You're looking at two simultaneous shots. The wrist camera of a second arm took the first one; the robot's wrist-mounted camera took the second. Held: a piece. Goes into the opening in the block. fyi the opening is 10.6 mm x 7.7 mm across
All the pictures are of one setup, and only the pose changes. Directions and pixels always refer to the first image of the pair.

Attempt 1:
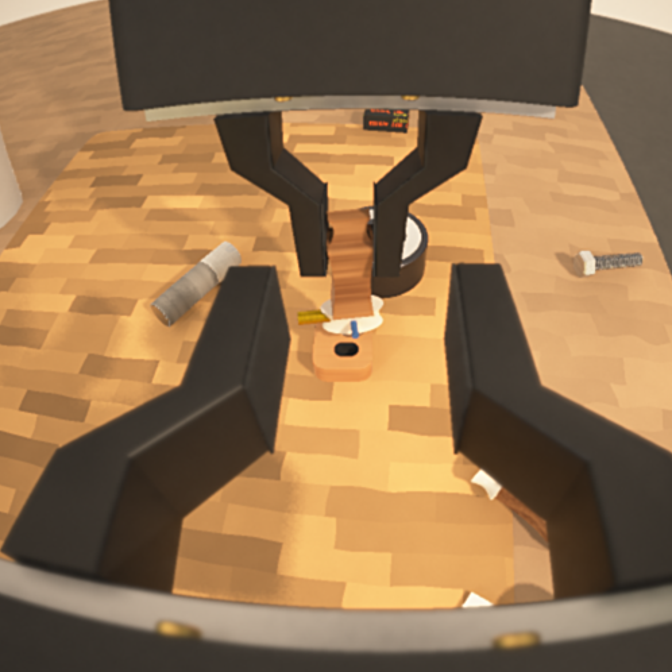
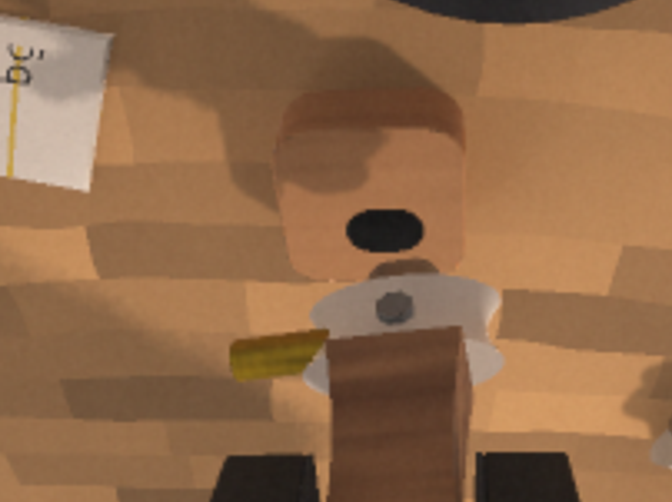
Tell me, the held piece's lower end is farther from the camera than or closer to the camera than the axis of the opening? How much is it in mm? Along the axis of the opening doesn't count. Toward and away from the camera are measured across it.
1.0 mm farther
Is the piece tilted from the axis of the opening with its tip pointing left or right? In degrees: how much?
0°
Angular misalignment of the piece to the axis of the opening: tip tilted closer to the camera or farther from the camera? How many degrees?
0°

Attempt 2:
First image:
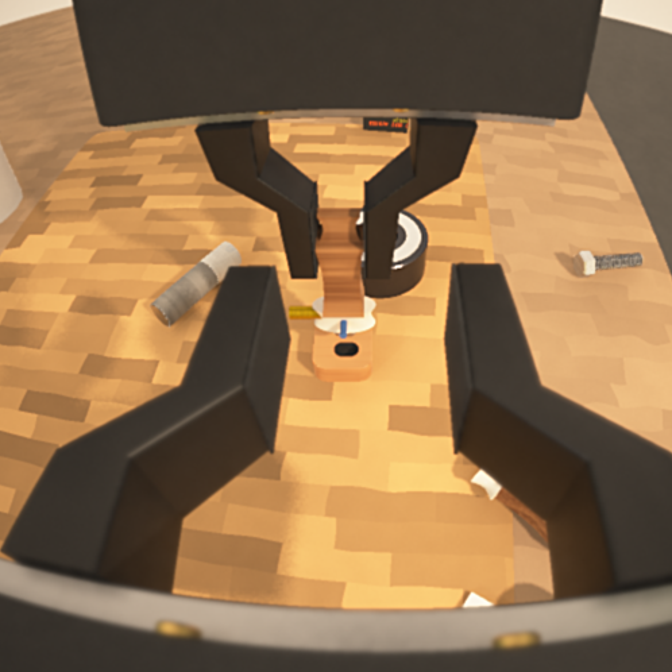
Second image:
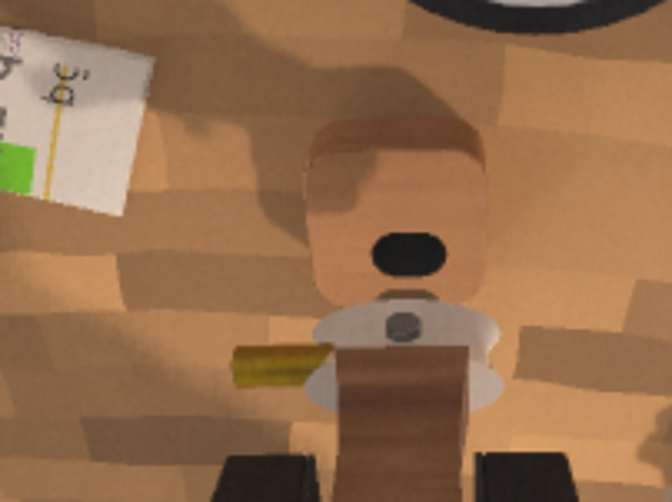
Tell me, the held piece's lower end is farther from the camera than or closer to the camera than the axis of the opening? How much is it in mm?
0.0 mm
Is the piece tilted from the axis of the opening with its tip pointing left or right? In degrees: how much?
0°
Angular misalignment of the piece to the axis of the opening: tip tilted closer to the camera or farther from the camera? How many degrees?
0°

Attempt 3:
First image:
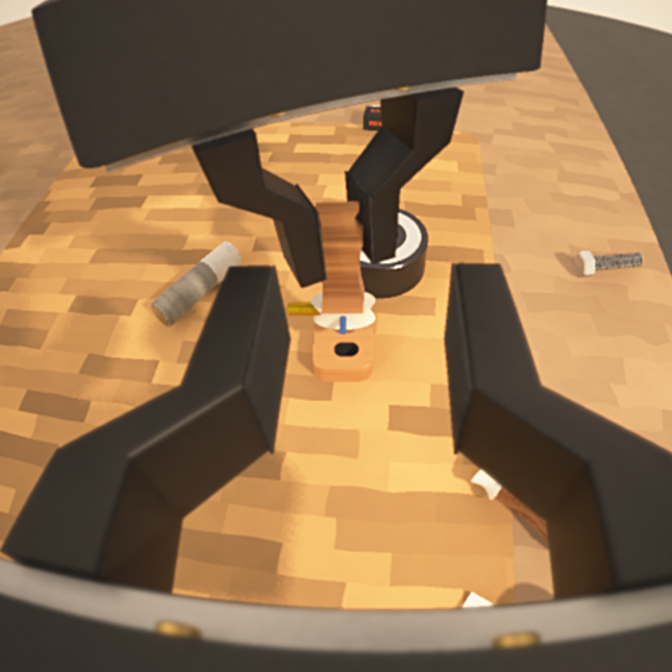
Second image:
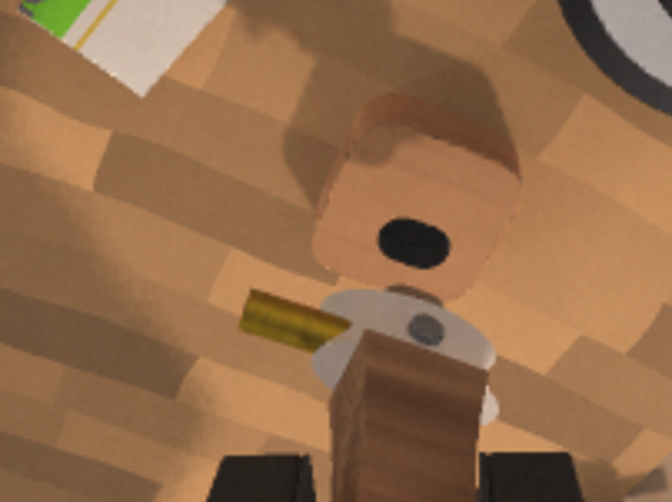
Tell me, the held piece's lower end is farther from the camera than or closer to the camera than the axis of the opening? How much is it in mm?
0.1 mm closer
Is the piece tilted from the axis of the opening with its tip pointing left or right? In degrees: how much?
0°
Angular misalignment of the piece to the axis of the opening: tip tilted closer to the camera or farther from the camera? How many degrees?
0°
